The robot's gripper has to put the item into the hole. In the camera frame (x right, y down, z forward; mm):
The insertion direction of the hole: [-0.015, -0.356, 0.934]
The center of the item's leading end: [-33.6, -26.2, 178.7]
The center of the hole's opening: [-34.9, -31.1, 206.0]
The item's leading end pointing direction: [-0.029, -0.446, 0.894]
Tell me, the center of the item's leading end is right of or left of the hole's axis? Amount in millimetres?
0.9 mm right

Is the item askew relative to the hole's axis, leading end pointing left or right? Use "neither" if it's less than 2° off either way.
neither

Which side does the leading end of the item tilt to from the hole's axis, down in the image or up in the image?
Up

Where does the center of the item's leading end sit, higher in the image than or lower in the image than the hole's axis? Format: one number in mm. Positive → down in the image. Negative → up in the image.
-5.2
